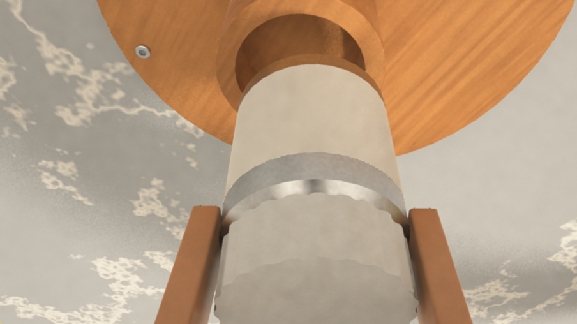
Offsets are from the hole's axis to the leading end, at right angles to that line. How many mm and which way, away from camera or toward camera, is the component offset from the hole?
4.0 mm toward the camera.
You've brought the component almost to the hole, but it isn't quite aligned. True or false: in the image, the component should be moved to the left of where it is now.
True
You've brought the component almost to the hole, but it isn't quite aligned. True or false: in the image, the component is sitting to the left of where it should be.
False
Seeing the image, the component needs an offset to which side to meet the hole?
The left
